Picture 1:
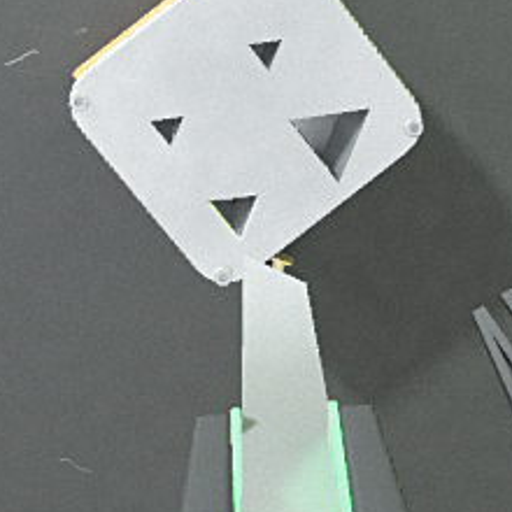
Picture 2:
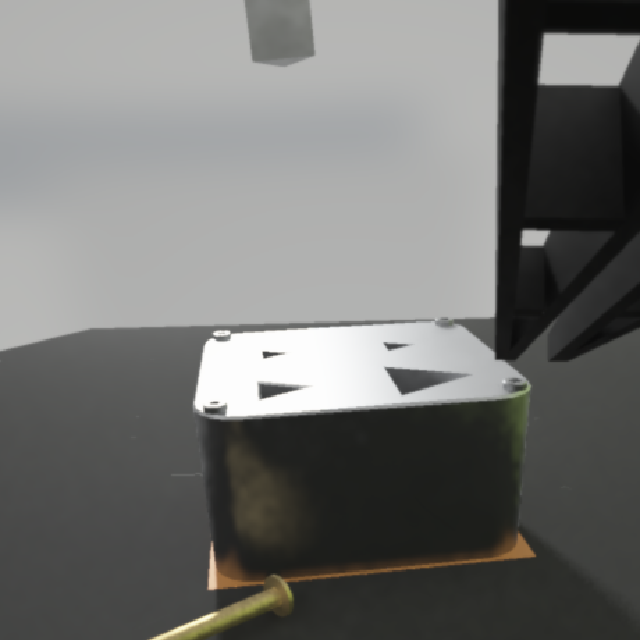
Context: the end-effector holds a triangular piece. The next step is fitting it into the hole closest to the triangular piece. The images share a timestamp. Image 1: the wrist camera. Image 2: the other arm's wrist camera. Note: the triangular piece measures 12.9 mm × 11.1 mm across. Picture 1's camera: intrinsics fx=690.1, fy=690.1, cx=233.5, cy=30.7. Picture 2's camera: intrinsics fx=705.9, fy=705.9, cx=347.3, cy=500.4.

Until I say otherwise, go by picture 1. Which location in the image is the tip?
[266, 286]
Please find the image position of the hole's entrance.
[236, 212]
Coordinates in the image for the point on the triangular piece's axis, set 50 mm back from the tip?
[277, 475]
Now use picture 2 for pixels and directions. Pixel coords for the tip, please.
[283, 61]
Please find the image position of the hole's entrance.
[276, 388]
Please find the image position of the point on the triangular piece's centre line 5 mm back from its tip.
[280, 33]
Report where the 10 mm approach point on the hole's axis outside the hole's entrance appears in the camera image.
[273, 348]
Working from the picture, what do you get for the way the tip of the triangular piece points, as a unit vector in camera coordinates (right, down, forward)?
[0.10, 0.91, 0.41]
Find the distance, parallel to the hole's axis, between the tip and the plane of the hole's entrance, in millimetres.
68 mm
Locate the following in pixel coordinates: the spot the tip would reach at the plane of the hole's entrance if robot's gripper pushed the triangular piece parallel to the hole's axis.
[303, 378]
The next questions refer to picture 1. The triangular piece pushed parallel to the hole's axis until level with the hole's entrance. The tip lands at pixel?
[241, 179]
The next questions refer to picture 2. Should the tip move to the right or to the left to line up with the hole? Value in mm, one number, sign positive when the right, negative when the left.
-7
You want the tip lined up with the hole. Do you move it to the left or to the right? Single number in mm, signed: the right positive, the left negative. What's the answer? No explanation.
-7
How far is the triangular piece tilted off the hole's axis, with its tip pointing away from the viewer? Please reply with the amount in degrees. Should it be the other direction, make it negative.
-3
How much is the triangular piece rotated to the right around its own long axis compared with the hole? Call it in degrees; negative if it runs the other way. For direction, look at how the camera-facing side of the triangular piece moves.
-33
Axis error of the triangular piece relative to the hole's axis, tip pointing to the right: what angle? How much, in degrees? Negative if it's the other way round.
3
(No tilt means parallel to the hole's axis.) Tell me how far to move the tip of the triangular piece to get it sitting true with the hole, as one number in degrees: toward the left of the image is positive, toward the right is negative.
3°
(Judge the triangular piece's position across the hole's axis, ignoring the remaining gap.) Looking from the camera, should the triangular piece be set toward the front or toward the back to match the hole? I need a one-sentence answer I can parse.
It should be set toward the front.
